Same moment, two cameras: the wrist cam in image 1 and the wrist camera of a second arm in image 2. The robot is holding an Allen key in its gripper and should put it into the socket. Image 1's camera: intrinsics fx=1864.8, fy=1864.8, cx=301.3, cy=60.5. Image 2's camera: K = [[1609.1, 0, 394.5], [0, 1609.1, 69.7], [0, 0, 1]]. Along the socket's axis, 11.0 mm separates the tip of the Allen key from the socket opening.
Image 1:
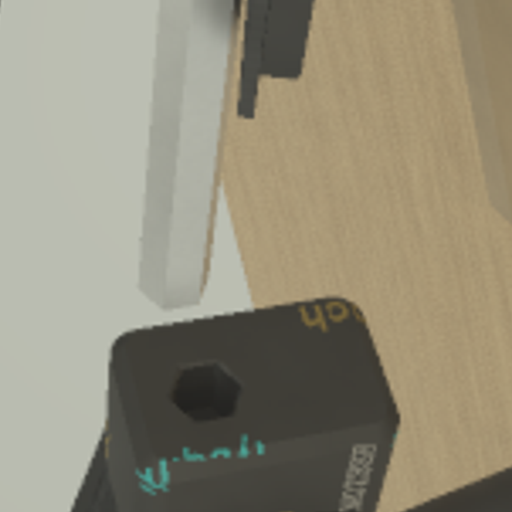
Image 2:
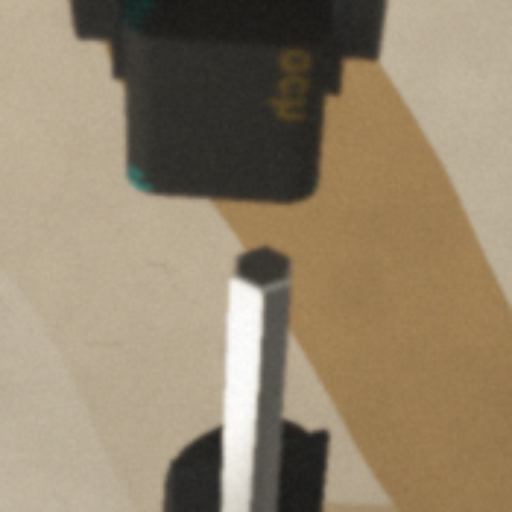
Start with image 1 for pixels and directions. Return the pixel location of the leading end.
[173, 285]
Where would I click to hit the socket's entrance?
[206, 390]
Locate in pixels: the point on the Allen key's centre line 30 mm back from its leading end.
[196, 45]
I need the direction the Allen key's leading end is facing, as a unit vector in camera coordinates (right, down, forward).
[-0.11, 0.68, 0.73]
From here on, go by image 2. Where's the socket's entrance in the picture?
[222, 152]
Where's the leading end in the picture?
[263, 266]
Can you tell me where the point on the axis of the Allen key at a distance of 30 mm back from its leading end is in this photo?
[251, 474]
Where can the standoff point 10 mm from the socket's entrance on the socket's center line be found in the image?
[219, 234]
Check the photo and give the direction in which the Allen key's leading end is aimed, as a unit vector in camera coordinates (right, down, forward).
[0.09, -0.78, -0.62]
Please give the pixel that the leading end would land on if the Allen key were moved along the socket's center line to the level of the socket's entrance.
[268, 176]
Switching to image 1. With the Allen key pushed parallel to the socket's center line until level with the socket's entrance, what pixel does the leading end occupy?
[166, 357]
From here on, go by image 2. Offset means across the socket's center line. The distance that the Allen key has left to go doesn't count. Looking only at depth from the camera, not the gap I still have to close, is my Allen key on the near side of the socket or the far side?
It's on the near side.
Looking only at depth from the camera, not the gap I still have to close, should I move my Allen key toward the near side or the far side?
Toward the far side.
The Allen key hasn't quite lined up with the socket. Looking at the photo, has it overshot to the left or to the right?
It has overshot to the right.
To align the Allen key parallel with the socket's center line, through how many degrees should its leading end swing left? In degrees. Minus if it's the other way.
0
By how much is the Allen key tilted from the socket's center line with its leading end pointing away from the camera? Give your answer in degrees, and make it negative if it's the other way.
0
